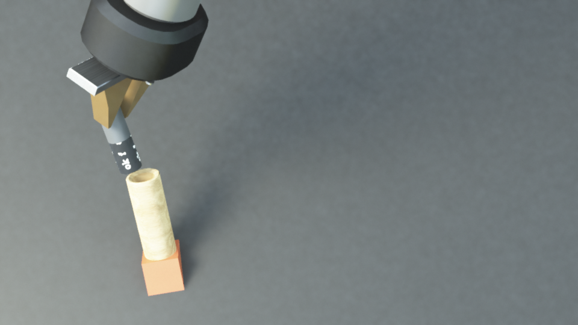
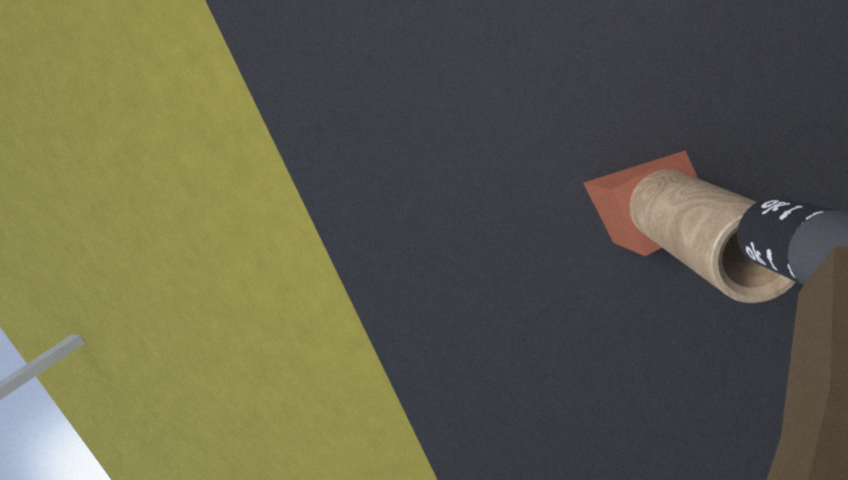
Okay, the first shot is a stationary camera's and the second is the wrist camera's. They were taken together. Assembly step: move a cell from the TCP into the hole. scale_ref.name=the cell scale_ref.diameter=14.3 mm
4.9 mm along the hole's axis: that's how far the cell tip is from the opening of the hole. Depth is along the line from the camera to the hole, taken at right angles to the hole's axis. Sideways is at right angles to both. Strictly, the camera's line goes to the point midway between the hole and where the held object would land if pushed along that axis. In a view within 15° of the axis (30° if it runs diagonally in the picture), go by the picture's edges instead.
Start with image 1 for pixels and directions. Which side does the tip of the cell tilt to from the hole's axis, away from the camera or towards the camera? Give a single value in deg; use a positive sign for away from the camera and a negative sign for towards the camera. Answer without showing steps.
0

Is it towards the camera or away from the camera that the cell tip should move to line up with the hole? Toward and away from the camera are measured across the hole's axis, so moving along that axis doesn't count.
Towards

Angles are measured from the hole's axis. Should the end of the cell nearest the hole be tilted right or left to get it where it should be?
left

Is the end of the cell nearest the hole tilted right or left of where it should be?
right
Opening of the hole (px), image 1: (142, 175)
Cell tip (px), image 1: (131, 168)
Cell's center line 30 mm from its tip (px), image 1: (114, 126)
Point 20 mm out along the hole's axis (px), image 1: (135, 146)
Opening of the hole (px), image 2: (760, 257)
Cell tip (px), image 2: (772, 231)
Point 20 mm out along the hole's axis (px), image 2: (815, 288)
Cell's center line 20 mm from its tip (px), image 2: (825, 249)
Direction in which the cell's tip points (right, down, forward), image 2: [0.07, -0.17, 0.98]
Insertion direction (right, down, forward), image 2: [0.00, -0.26, 0.97]
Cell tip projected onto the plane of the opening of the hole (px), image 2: (760, 226)
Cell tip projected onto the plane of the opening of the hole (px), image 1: (132, 175)

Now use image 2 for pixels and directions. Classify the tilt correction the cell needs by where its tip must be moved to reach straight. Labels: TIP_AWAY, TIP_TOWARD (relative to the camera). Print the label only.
TIP_TOWARD

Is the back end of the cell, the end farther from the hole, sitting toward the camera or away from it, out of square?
Toward the camera
